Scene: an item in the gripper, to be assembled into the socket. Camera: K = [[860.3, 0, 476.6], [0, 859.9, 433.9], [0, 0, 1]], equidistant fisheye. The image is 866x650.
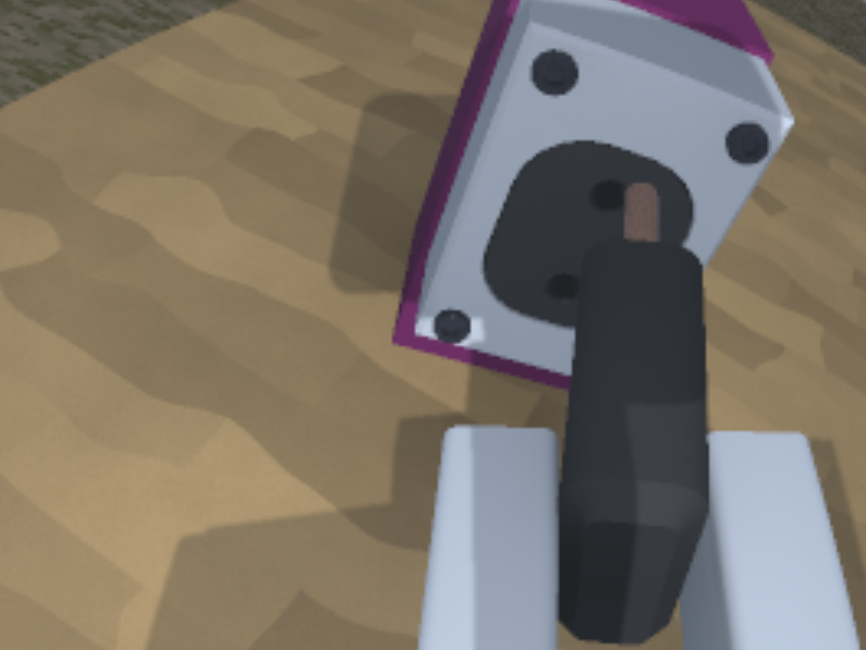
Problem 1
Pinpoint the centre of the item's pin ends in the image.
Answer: [636, 244]
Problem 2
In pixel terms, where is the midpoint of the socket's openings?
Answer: [586, 244]
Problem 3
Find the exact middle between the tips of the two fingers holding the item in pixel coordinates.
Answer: [621, 497]
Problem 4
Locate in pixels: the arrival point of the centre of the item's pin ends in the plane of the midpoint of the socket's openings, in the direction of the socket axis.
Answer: [631, 211]
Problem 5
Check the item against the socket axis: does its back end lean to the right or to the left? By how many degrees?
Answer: left, 6°
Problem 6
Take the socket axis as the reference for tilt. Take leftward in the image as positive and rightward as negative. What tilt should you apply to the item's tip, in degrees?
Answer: 6°
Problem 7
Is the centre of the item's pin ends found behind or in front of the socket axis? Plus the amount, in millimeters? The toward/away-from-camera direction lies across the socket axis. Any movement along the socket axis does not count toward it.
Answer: in front, 5.5 mm
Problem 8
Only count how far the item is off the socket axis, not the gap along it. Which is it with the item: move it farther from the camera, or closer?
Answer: Move it farther from the camera, 5.5 mm.
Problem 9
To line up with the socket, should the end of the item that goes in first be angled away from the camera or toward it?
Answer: away
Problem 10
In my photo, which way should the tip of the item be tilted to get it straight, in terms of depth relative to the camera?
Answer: Away from the camera
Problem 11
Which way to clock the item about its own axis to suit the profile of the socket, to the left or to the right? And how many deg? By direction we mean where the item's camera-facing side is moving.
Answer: right, 20°
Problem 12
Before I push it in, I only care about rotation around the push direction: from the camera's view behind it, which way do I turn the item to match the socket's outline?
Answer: Clockwise
